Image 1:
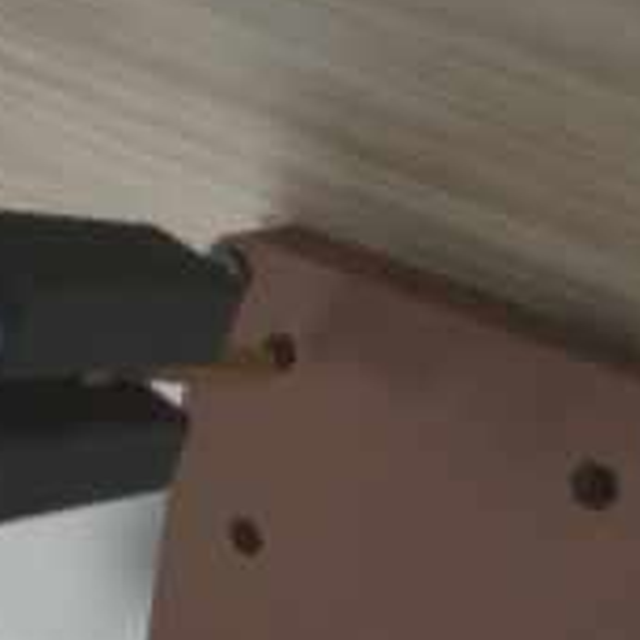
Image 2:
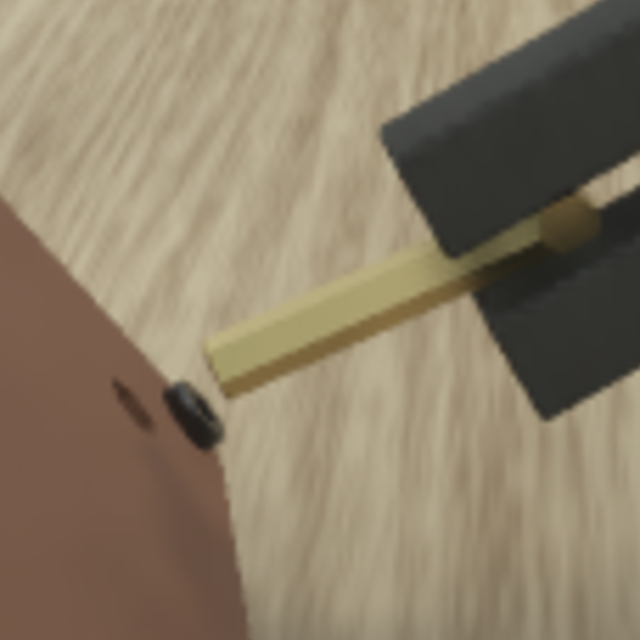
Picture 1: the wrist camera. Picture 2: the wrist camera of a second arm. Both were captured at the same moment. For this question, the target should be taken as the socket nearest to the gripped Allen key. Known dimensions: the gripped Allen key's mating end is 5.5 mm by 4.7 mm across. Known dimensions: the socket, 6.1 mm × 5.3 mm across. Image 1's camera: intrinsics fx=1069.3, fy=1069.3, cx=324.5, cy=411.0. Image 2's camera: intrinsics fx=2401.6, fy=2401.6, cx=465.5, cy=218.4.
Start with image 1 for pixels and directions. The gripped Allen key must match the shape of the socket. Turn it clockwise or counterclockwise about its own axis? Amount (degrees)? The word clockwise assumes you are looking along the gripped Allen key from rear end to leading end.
0°

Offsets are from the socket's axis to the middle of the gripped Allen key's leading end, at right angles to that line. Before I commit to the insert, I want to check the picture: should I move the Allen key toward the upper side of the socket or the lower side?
Move it toward the upper side in the picture.

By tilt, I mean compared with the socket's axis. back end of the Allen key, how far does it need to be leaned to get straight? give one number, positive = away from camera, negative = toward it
+7°

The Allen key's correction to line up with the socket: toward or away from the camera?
Away

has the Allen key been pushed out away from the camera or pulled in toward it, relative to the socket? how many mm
pulled in toward the camera, 2.7 mm

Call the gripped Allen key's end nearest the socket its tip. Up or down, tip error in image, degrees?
Down 13°

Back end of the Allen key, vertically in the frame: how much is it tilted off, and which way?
13°, up
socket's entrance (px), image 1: [278, 352]
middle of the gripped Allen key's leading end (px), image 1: [261, 368]
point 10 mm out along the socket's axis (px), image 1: [230, 366]
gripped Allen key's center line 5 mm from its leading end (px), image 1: [237, 365]
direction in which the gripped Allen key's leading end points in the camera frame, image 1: [0.52, 0.02, 0.85]
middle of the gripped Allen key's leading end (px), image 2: [213, 371]
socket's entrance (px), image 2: [134, 407]
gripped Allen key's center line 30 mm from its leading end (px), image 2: [552, 219]
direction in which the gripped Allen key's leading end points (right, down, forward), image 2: [-0.91, 0.41, -0.04]
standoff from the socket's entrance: 7.6 mm
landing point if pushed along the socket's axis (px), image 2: [138, 427]
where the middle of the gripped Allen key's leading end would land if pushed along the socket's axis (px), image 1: [297, 356]
